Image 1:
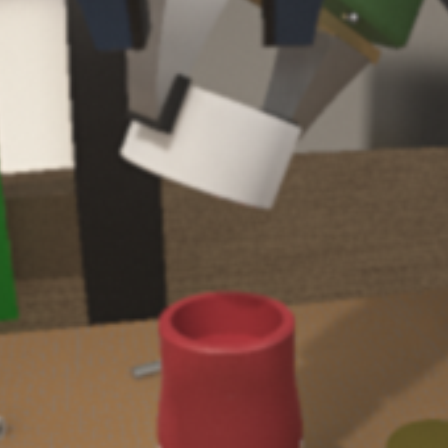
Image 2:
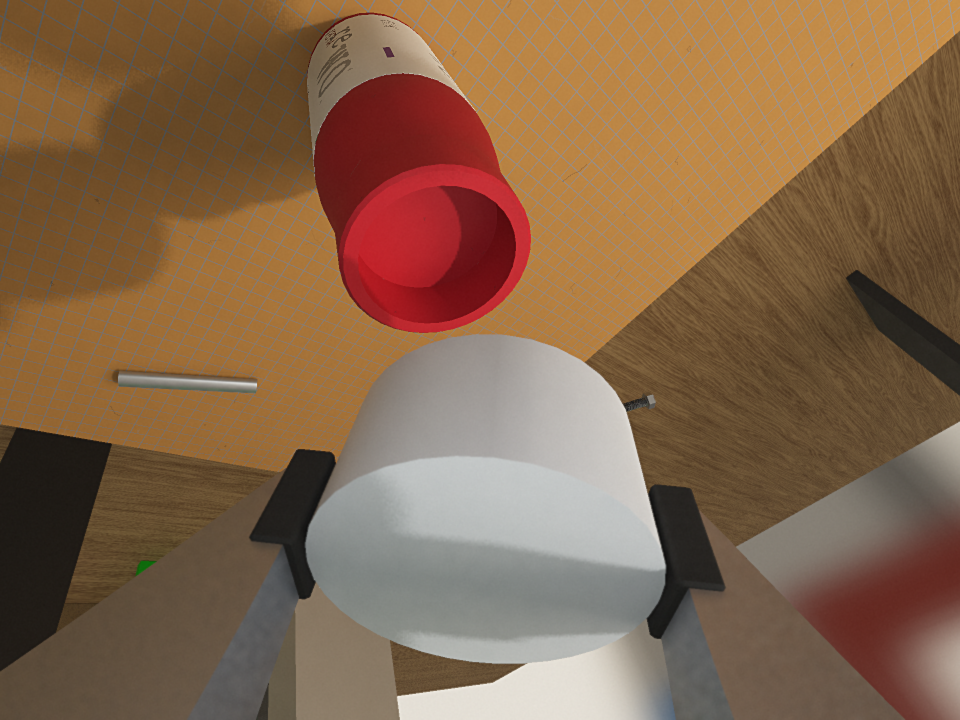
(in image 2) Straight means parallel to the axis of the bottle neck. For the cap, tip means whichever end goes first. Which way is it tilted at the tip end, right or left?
right
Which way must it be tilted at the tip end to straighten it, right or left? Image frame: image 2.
left
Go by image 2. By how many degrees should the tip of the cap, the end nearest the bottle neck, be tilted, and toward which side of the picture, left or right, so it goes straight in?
16.7° to the left
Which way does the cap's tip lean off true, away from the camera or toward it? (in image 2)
Away
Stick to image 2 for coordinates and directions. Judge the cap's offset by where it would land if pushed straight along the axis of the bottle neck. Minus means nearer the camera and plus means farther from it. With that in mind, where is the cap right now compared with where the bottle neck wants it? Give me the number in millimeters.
+11.1 mm
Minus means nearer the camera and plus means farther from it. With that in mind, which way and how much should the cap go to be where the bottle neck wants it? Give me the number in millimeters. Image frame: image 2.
-11.1 mm
